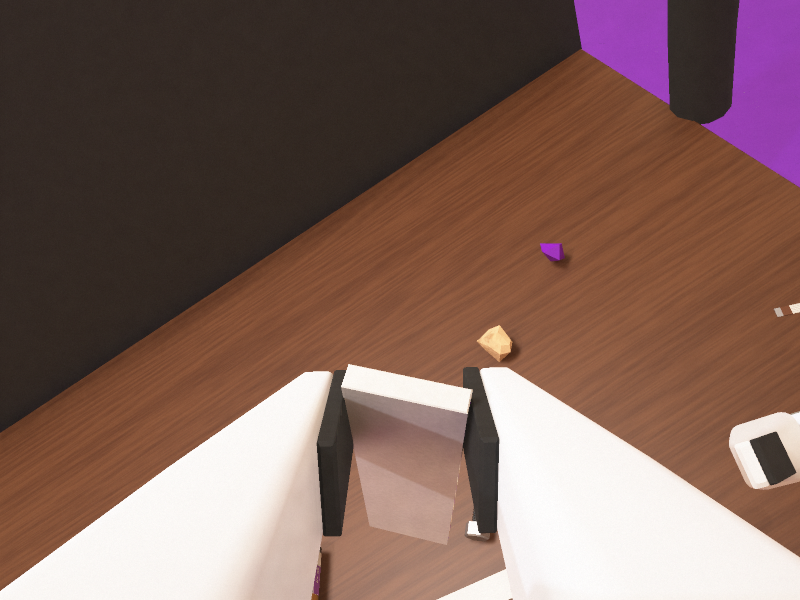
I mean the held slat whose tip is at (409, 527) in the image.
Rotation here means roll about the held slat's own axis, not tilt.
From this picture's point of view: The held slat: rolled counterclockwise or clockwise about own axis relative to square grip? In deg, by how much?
clockwise, 15°
